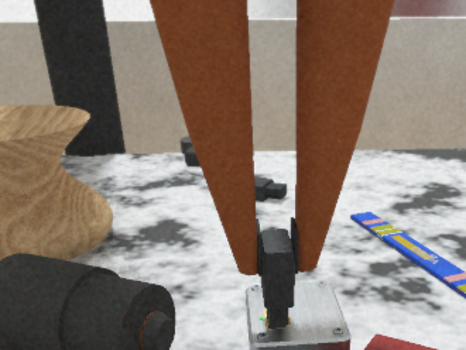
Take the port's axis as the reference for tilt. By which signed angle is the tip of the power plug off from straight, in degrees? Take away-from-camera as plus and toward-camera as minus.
+8°
